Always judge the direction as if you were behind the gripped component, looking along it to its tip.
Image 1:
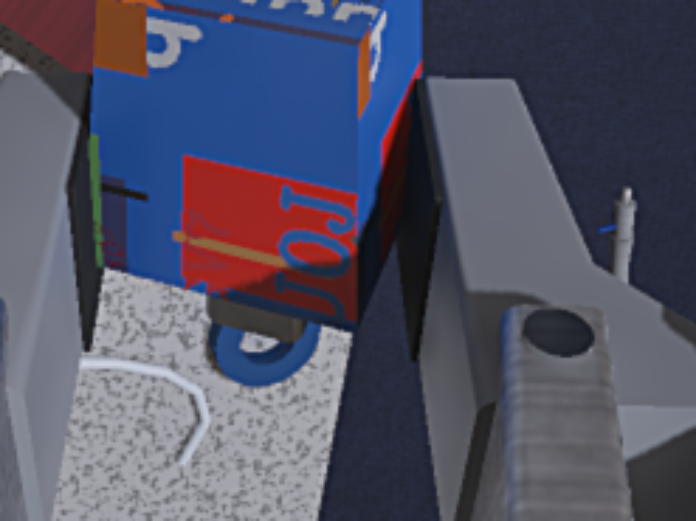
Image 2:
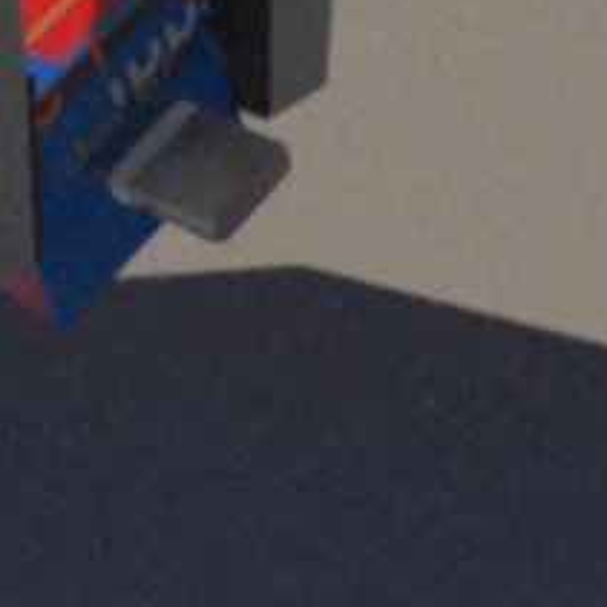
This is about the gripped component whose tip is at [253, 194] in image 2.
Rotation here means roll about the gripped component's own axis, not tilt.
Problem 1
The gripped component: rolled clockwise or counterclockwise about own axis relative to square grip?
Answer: clockwise
